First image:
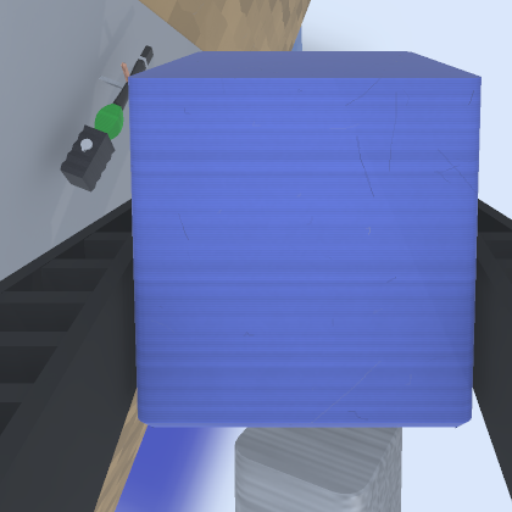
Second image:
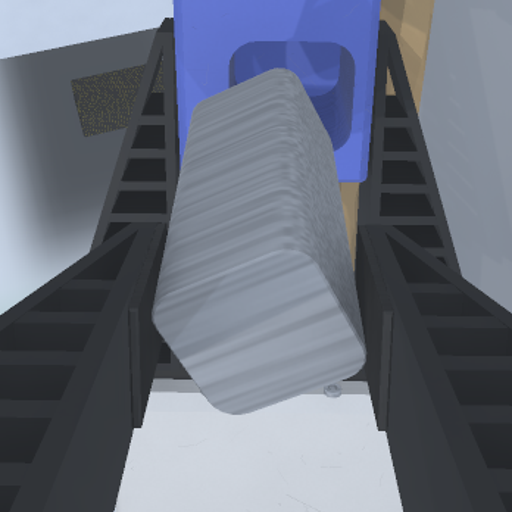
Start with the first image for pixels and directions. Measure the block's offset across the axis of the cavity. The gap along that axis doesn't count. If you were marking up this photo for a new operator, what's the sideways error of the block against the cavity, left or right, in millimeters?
Right, 6.7 mm
